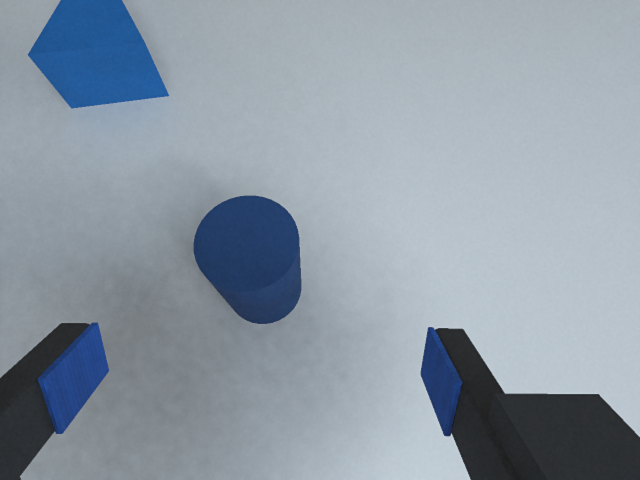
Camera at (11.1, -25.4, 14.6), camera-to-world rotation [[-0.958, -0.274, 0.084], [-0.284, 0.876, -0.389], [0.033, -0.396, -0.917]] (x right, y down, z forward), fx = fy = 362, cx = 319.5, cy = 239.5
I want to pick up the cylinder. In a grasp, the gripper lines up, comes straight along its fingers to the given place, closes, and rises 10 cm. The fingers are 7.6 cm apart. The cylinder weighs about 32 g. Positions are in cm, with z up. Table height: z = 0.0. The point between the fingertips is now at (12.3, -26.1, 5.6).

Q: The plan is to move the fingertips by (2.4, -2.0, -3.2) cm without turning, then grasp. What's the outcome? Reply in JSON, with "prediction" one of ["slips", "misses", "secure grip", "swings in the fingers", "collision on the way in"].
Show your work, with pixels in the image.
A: Open fingertips: (120, 279) and (340, 283)
Their height above the table: 2.4 cm
Way in: clear.
The fingers overlap it by 2.2 cm from their tips.
Width at the pads: 3.0 cm
Once gripped, the pads press on it head-on.
Weight: about 32 g
Center of mass: (257, 267)
The pads can hold that.
Answer: {"prediction": "secure grip"}
